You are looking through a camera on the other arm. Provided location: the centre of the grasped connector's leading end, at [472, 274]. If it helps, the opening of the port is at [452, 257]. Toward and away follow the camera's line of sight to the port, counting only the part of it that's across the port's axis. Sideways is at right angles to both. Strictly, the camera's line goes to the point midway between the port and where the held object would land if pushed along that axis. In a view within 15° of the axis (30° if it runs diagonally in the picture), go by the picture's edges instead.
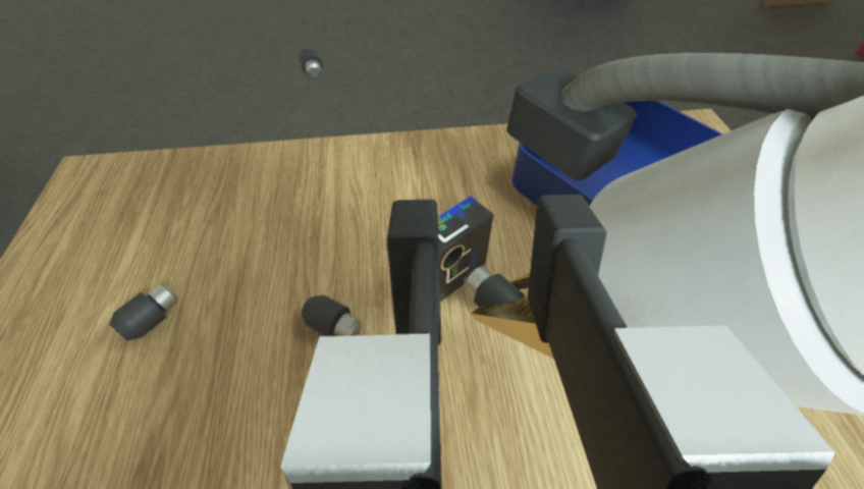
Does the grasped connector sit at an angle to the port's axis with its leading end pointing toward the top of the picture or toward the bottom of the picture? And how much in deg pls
0°
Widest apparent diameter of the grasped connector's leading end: 19 px
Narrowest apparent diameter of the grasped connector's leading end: 7 px
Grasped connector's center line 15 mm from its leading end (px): [488, 289]
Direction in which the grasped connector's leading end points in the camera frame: [-0.65, -0.59, 0.48]
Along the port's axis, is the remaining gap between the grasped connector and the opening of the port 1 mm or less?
No
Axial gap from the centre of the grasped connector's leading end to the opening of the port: 18.1 mm
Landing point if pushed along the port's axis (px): [452, 257]
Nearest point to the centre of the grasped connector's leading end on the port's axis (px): [472, 274]
